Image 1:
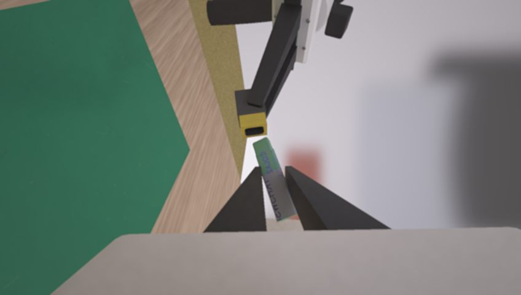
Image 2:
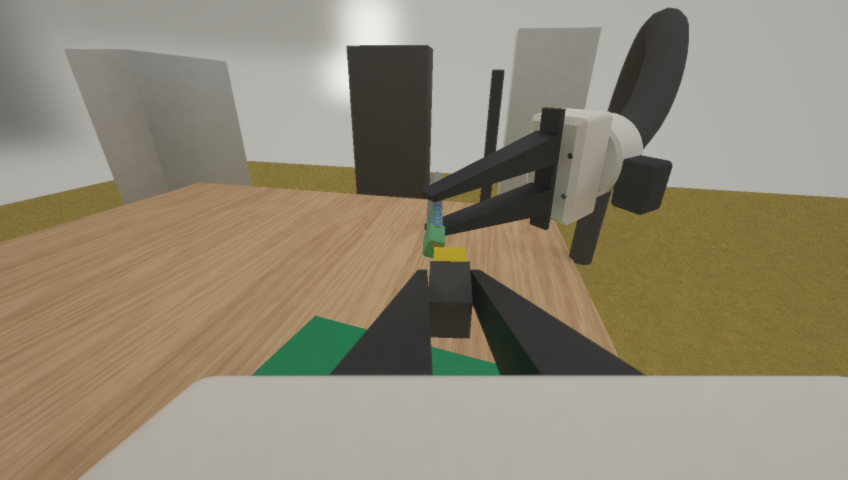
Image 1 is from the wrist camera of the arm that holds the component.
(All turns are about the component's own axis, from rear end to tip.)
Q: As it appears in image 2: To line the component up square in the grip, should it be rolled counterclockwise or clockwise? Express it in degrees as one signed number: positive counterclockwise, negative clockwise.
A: 21
